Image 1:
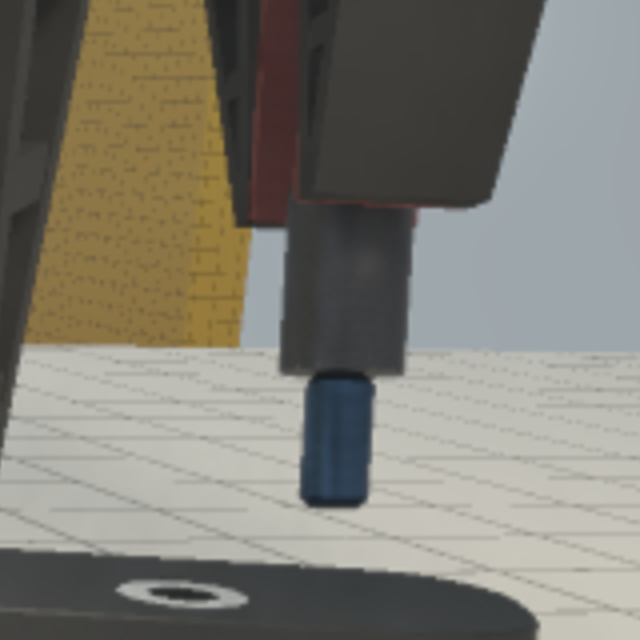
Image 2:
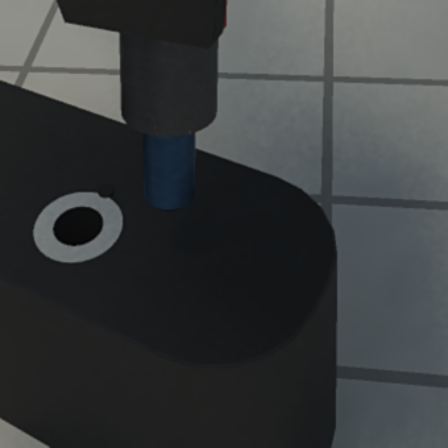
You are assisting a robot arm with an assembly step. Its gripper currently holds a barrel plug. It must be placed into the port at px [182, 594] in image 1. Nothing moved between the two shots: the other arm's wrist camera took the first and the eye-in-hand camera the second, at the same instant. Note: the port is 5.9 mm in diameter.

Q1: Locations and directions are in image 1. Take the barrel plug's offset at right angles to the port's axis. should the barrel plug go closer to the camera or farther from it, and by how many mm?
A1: closer to the camera, 4.4 mm

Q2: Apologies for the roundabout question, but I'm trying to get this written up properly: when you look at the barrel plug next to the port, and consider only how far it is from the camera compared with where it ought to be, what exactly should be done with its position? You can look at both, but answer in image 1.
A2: Move it closer to the camera

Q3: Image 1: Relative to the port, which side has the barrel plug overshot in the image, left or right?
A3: Right

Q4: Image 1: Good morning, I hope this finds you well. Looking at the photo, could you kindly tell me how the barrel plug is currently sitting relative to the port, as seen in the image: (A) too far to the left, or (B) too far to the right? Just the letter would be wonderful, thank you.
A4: B

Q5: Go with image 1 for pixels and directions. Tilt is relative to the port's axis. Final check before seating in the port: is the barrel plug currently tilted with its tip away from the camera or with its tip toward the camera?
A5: It is tilted with its tip 11° toward the camera.

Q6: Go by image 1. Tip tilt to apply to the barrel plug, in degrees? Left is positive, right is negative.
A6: +3°

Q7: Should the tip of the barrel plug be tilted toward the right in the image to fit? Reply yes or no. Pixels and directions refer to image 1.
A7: no
